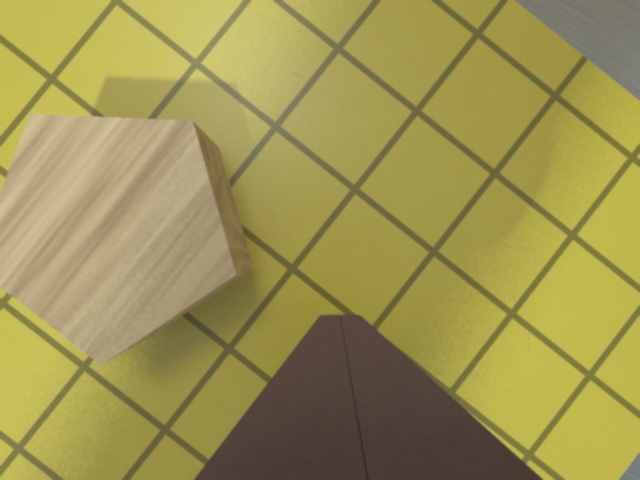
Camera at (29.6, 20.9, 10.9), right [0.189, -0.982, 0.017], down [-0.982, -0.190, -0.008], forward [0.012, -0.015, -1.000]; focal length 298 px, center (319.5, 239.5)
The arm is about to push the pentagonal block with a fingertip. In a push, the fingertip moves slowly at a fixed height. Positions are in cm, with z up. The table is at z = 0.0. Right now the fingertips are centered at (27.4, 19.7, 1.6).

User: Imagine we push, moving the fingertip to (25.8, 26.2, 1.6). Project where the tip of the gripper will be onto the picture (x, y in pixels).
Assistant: (123, 328)

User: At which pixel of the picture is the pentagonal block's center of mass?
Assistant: (132, 229)

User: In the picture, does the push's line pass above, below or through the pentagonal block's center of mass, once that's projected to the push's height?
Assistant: Below it

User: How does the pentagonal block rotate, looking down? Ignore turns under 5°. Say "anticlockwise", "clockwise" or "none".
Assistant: clockwise

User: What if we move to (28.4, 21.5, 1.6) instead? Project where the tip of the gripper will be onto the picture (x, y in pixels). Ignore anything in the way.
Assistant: (288, 274)

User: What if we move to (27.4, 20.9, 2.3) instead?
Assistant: (297, 317)
